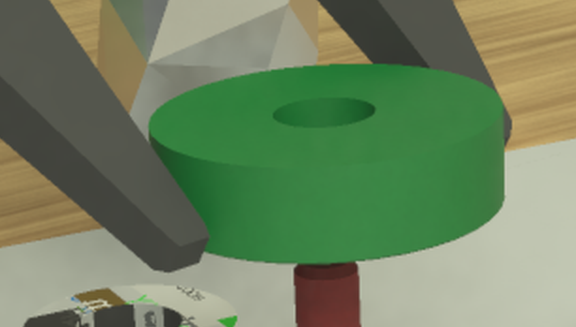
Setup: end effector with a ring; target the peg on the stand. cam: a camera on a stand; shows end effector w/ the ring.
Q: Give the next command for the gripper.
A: It's lined up and straight, so guide it straight on.
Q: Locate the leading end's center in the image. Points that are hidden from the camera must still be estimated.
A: x=328, y=204
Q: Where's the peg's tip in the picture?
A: x=325, y=260
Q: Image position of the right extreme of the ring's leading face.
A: x=503, y=194
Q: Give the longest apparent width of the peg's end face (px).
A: 47
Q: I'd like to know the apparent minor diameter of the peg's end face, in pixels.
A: 16
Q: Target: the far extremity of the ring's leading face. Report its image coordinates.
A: x=325, y=151
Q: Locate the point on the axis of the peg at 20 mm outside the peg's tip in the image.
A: x=318, y=101
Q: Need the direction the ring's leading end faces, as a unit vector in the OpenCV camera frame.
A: [0.09, 0.92, 0.38]
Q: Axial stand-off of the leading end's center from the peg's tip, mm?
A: 7.6 mm
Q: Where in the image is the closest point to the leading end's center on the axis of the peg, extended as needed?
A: x=323, y=201
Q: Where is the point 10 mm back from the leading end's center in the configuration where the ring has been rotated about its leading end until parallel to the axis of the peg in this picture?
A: x=324, y=124
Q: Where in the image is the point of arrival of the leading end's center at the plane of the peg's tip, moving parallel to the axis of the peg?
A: x=330, y=263
